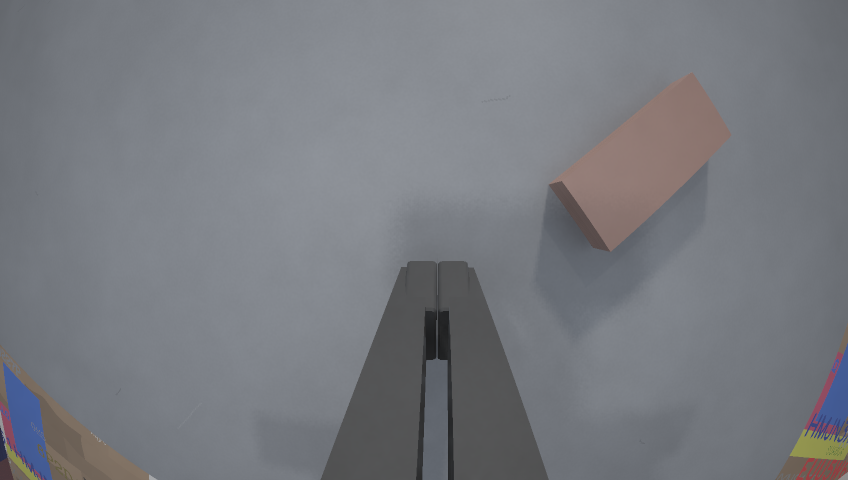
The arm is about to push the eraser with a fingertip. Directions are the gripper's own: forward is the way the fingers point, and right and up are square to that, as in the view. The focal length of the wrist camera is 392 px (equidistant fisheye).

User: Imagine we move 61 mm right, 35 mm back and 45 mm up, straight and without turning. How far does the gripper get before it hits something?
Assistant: All the way
